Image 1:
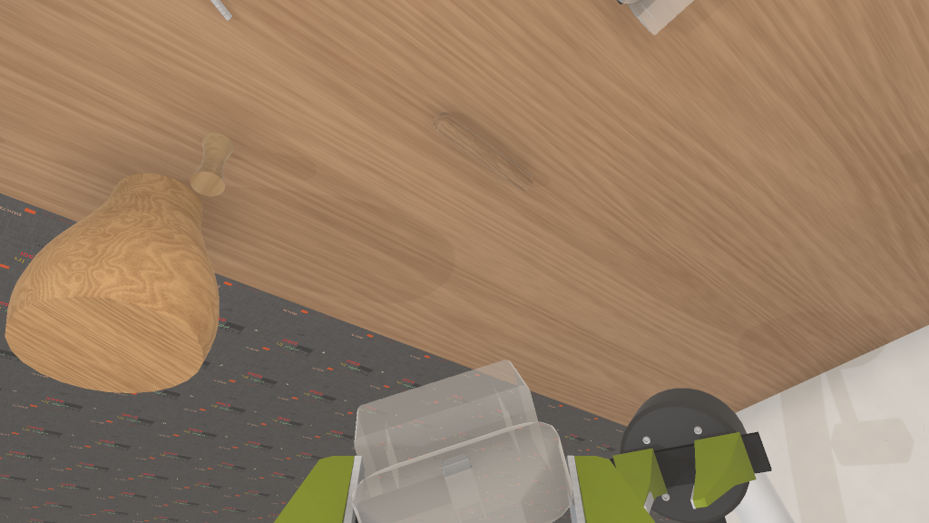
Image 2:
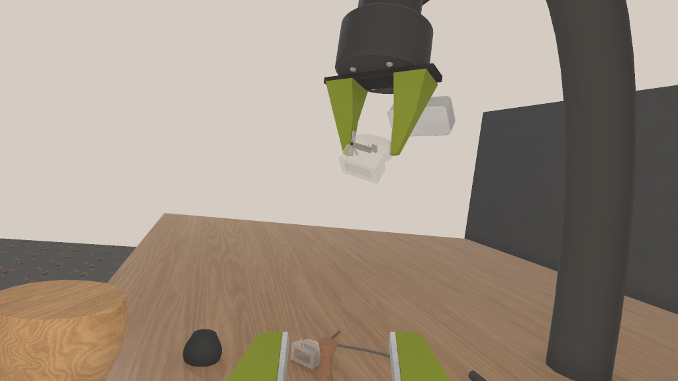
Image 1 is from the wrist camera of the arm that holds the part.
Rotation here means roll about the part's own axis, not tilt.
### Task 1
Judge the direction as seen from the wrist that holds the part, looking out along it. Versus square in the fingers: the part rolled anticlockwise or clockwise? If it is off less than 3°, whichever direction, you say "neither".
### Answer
Anticlockwise
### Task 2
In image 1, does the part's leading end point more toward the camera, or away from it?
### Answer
Away
